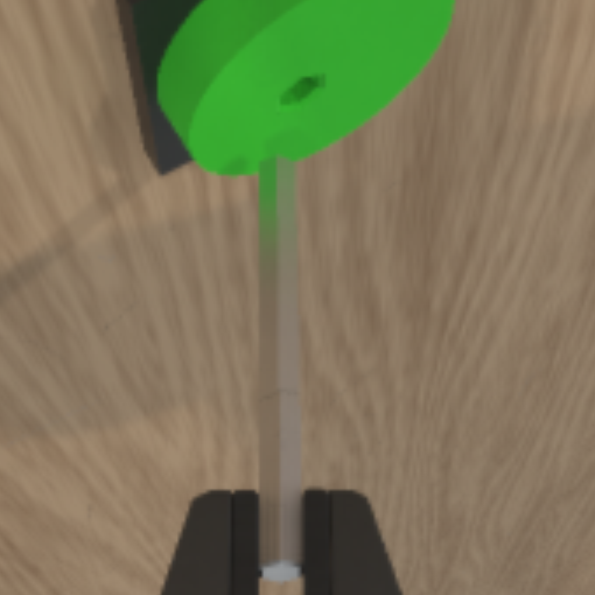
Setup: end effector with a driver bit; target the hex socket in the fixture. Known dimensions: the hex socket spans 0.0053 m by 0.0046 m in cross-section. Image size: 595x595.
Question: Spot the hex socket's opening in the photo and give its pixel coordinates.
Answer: (301, 93)
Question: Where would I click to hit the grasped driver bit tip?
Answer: (276, 166)
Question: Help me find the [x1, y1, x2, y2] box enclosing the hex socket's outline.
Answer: [283, 78, 320, 109]
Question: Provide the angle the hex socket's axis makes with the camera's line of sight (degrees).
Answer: 64.5°
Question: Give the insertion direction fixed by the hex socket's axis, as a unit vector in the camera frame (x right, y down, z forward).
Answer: [-0.52, -0.80, 0.30]
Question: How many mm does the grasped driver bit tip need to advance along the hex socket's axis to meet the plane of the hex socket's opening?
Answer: 4.1 mm
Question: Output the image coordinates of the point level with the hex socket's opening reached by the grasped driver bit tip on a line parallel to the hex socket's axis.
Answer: (257, 137)
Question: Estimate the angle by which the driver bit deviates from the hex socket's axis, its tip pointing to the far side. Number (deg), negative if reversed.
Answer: 22.5
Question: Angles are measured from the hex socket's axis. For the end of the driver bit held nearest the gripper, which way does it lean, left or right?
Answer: left
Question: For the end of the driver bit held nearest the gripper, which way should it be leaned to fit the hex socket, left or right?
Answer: right
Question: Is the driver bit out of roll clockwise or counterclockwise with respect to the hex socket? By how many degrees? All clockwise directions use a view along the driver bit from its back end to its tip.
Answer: Can't tell exactly from this view: somewhere between 38.0° clockwise and 1.0° counterclockwise. A closer look or another angle would help.
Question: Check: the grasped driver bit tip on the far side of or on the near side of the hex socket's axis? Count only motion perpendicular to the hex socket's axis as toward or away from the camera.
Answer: far side
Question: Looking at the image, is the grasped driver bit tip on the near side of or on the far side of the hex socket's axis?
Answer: far side
